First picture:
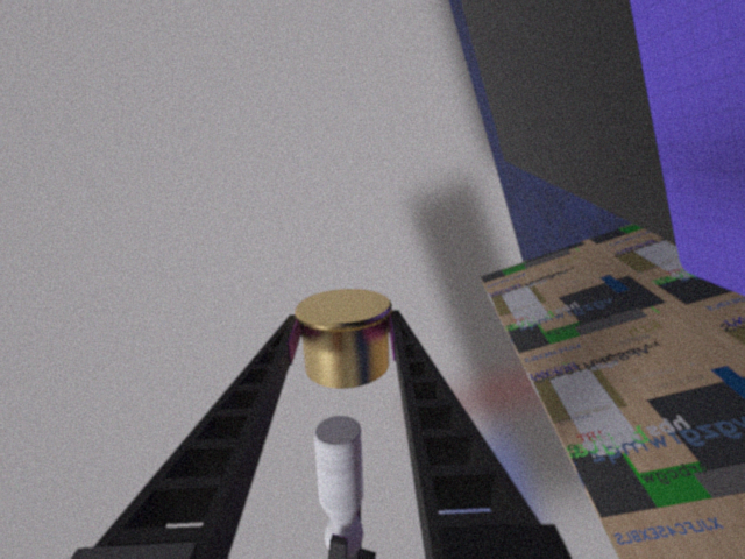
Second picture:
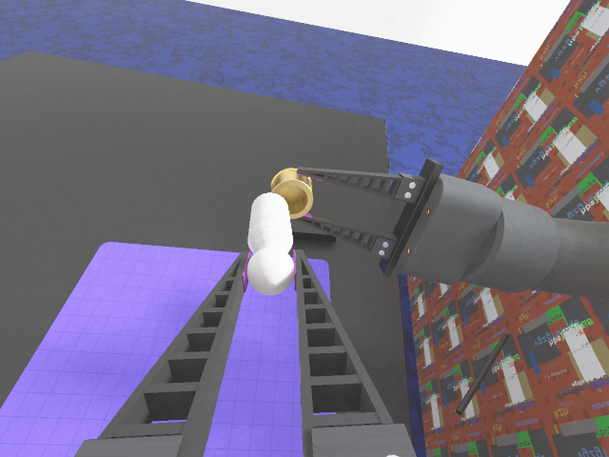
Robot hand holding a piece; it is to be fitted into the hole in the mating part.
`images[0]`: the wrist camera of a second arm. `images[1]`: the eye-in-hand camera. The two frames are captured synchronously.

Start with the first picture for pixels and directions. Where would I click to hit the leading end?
(337, 429)
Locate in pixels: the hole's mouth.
(347, 364)
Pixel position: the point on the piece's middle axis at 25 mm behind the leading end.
(340, 476)
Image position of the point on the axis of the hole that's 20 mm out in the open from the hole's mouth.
(350, 410)
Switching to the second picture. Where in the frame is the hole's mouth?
(292, 200)
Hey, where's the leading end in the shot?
(270, 209)
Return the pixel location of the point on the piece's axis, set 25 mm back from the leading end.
(270, 230)
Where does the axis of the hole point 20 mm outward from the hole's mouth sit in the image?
(292, 211)
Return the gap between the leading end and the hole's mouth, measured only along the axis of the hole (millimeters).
41.6
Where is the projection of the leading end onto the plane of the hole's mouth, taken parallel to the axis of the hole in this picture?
(273, 185)
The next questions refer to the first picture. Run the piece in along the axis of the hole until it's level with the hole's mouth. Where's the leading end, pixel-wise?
(331, 345)
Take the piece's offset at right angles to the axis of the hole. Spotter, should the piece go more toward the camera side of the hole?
Yes
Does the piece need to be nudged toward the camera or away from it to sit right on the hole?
Toward it
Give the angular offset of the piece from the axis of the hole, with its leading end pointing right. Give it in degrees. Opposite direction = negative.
1
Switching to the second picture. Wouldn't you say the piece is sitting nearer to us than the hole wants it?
Yes
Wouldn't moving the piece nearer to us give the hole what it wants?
No
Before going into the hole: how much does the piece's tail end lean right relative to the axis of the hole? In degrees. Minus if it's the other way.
3
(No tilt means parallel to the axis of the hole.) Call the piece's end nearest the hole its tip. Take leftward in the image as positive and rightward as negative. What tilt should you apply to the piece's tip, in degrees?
-3°
